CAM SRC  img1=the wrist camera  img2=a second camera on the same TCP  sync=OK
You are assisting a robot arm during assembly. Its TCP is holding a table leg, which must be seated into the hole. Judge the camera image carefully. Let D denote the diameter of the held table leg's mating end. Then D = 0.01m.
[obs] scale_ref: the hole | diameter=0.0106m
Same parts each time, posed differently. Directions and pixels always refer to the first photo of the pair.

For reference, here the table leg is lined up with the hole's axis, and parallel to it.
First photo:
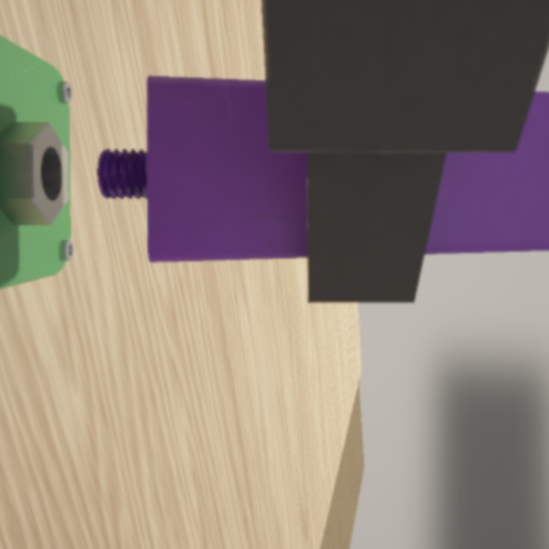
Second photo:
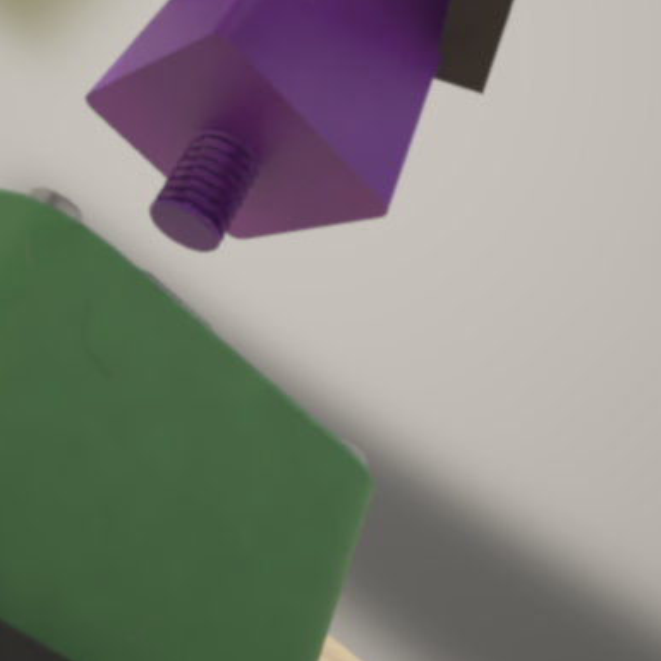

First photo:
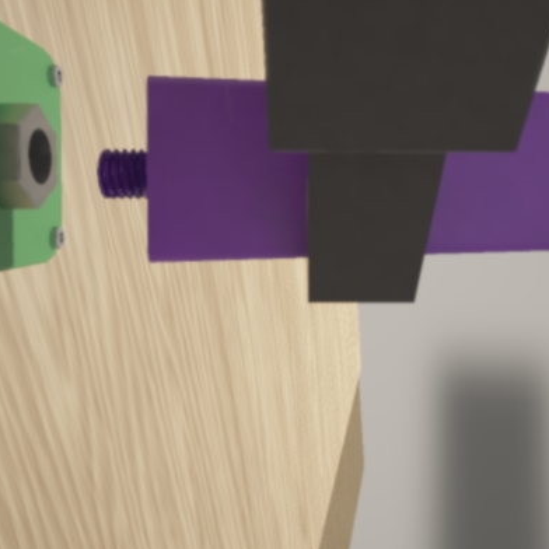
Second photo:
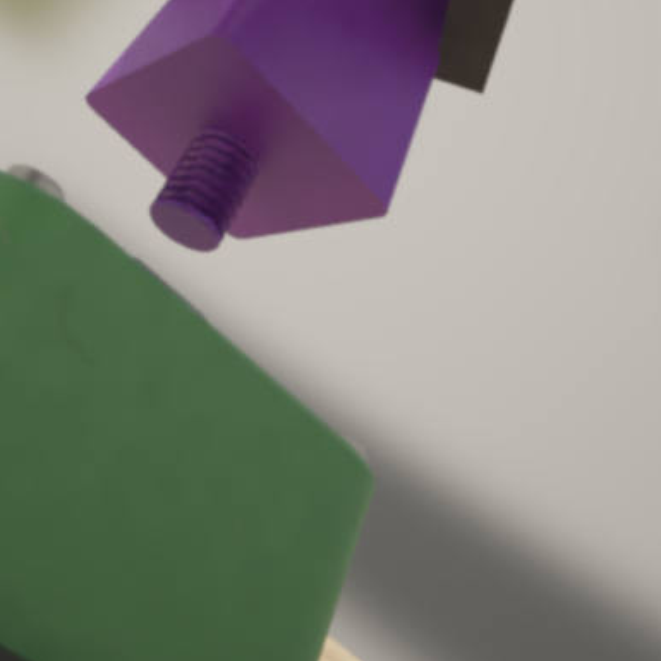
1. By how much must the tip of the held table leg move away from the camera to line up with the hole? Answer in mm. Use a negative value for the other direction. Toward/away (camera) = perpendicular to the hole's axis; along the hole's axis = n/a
-2.8
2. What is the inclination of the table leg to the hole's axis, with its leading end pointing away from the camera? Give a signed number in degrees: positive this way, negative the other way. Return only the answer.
0
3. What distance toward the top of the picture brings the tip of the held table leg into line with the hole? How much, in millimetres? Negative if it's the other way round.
3.3
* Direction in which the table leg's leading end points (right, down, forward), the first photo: [-1.00, 0.00, -0.02]
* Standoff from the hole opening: 11.0 mm

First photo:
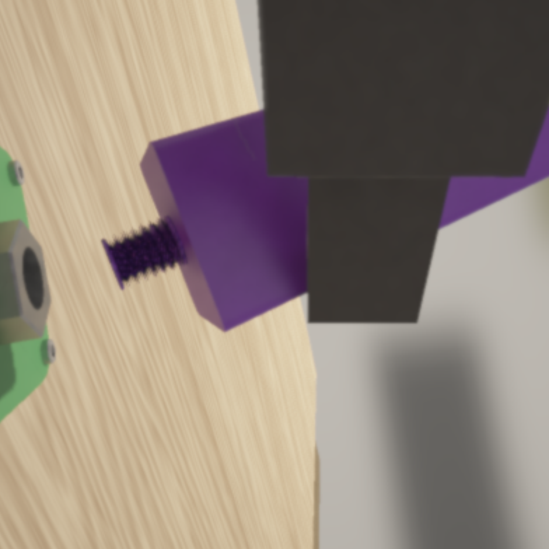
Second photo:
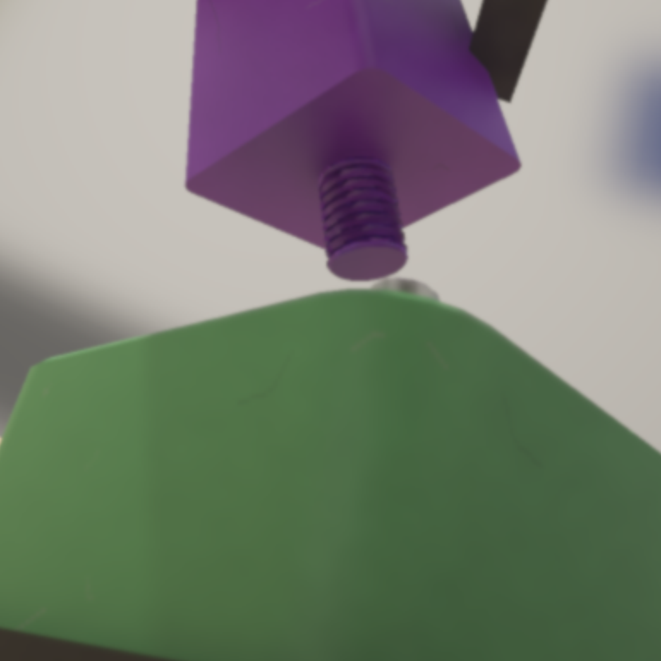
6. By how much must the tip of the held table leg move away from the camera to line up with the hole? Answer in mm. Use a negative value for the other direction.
-2.8
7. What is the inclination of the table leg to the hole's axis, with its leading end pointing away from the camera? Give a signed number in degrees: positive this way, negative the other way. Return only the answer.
-10
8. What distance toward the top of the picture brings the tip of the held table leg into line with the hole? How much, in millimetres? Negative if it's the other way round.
0.0
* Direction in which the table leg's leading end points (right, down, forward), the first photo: [-0.88, 0.36, -0.31]
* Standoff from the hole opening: 11.9 mm
